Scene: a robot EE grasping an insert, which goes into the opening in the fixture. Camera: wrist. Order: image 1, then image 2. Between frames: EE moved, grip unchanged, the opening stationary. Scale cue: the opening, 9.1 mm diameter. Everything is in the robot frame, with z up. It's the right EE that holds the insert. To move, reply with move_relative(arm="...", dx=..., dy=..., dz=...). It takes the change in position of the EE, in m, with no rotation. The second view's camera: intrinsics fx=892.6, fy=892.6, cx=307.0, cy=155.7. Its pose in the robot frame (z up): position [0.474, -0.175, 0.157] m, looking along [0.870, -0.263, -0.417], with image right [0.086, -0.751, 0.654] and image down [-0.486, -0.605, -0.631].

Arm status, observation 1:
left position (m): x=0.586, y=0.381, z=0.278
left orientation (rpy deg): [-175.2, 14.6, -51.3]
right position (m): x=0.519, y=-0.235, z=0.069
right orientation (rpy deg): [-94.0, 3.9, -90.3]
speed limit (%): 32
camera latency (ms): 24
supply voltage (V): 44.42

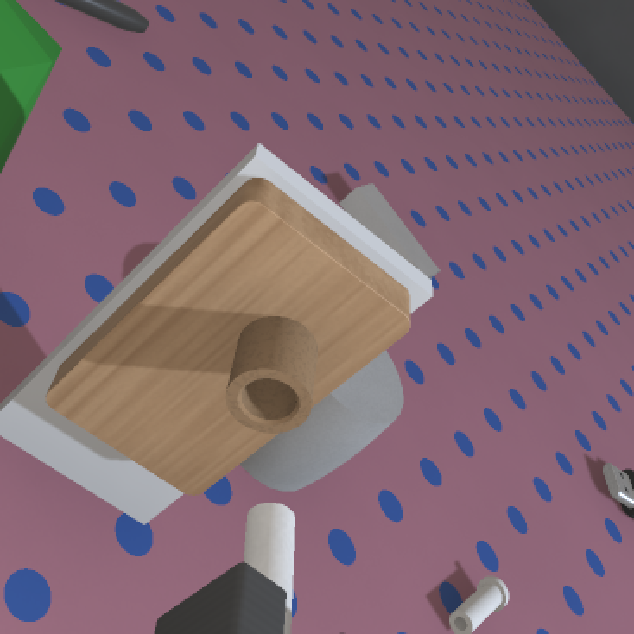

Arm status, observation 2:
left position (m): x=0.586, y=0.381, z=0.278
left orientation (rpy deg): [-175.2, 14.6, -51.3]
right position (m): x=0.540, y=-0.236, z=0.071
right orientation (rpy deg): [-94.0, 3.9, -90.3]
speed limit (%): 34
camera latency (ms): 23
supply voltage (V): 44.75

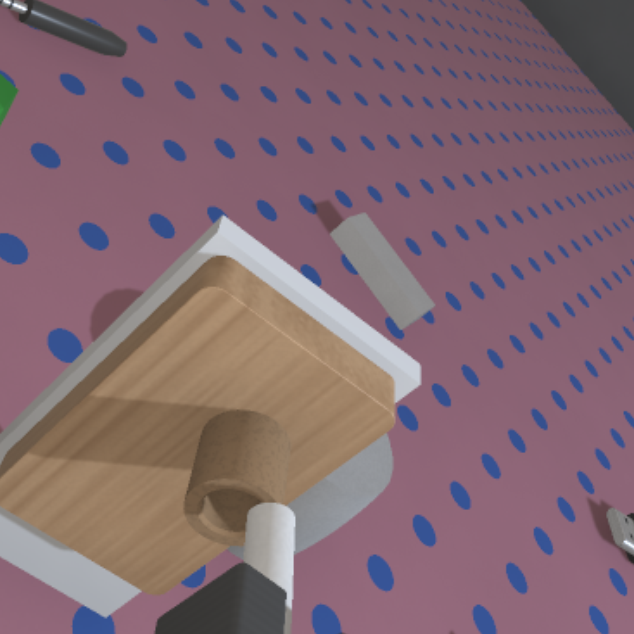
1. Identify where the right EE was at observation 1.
x=0.519, y=-0.235, z=0.069
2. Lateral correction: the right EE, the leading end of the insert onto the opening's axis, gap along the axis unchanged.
move_relative(arm="right", dx=0.000, dy=0.003, dz=-0.005)
